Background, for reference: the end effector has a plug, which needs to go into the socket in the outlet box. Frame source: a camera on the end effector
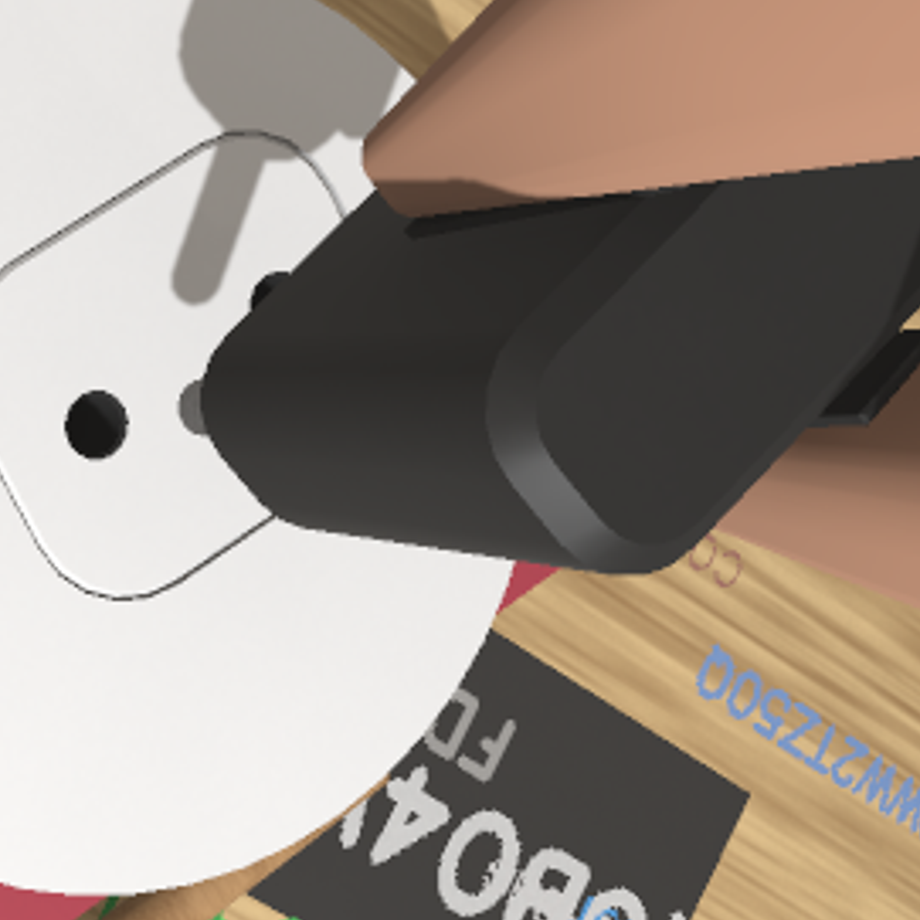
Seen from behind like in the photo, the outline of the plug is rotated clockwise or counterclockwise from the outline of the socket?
counterclockwise
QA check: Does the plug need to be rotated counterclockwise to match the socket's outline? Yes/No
No
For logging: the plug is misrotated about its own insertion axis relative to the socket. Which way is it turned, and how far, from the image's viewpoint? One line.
counterclockwise 12 degrees
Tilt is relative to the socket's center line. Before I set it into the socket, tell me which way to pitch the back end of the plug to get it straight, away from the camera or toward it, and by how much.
Away from the camera by 4°
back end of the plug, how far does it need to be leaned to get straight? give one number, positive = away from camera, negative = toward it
+4°
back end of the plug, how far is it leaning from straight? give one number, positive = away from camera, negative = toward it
-4°
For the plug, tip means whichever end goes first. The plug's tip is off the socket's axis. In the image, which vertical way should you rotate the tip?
Up
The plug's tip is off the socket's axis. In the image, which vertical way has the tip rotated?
Down
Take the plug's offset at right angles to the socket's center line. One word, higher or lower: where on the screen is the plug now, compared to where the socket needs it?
higher
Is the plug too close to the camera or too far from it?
Too far
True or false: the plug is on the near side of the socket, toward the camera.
False
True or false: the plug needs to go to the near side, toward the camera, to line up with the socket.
True
